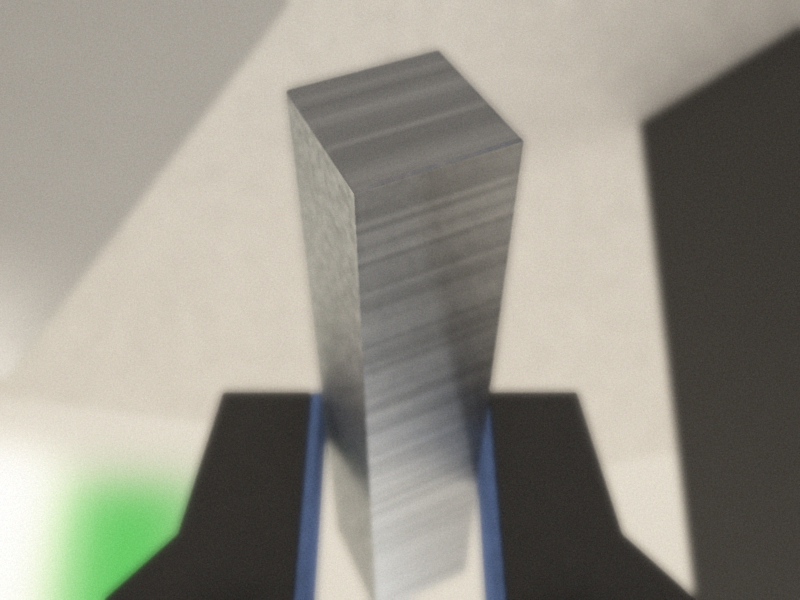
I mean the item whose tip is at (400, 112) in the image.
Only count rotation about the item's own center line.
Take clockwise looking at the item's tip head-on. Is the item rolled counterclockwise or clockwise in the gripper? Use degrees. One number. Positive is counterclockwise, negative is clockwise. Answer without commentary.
26
